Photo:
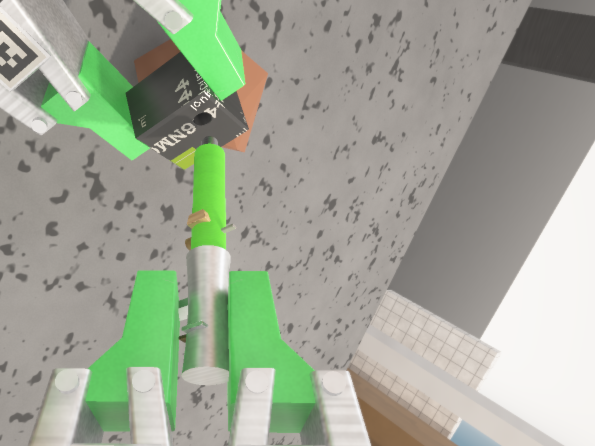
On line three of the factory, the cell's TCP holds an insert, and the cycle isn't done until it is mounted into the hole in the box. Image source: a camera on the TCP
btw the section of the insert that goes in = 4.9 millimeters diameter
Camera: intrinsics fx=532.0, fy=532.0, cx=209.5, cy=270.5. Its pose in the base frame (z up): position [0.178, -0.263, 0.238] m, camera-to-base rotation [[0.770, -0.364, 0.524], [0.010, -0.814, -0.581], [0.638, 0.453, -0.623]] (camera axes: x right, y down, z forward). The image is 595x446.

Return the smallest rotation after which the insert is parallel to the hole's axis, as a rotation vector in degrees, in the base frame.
[3, 13, 9]

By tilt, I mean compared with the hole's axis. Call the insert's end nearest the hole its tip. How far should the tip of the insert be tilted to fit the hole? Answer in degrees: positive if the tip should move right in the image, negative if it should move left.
-12°

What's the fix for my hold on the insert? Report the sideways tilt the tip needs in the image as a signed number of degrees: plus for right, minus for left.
-12°

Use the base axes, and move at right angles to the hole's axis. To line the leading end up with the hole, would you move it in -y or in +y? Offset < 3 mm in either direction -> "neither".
neither

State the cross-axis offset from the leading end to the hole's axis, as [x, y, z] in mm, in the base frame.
[-0.9, 1.3, 0.4]

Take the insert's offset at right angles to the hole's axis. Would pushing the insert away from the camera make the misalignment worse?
Yes

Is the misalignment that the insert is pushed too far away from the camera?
Yes

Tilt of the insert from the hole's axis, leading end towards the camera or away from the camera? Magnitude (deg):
away, 10 deg

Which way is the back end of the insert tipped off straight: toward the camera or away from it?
The back end is tipped toward the camera.

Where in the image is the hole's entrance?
(202, 119)

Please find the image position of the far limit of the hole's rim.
(204, 125)

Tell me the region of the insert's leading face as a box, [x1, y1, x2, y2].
[202, 136, 217, 146]

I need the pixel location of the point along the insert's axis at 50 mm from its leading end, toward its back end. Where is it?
(208, 287)

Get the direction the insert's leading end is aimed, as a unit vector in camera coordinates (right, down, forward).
[0.01, -0.85, 0.53]

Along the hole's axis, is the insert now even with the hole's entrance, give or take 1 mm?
no

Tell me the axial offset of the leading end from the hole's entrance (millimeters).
7.2 mm

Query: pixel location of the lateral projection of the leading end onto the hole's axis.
(208, 138)

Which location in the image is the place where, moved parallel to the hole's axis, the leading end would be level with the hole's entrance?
(204, 122)

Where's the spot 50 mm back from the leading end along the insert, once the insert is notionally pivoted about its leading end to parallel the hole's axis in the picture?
(253, 294)

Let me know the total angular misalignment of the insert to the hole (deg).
16 deg
